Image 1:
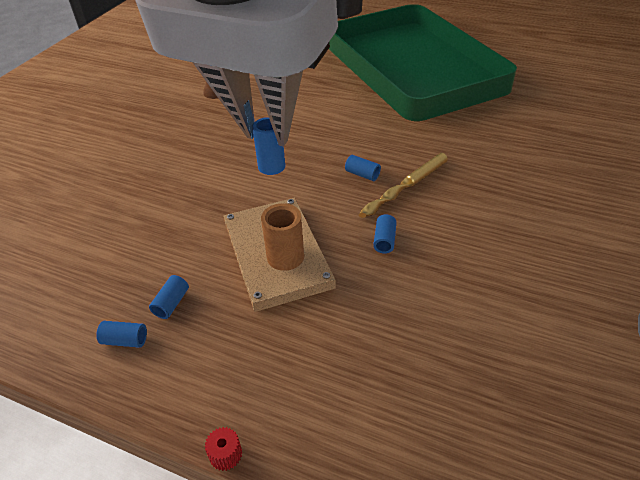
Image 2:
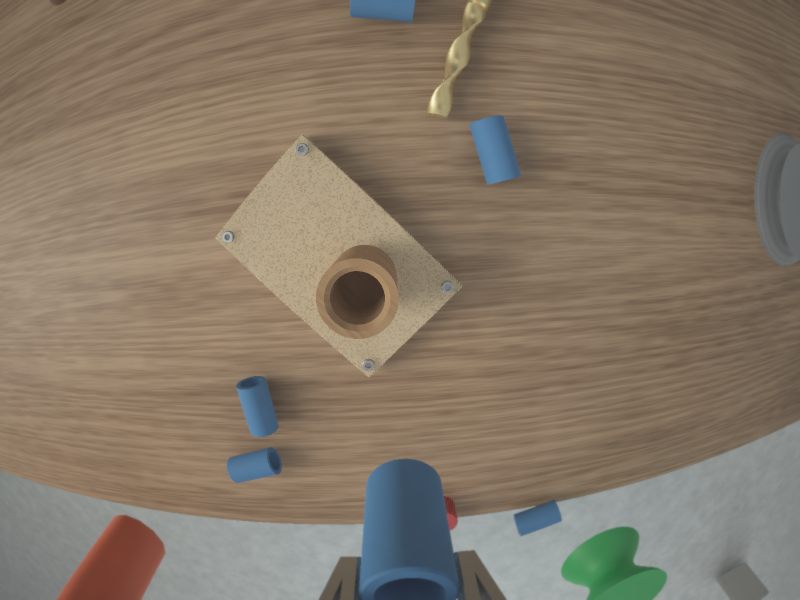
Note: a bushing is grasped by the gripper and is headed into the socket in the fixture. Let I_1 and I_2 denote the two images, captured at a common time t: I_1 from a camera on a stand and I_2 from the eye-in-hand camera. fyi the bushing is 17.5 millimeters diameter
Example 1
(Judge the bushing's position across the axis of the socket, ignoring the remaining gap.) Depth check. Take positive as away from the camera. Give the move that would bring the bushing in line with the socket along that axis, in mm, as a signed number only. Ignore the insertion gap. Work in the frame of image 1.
+30.8
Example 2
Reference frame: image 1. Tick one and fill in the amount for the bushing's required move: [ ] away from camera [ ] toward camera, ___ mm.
Away from camera, 30.8 mm
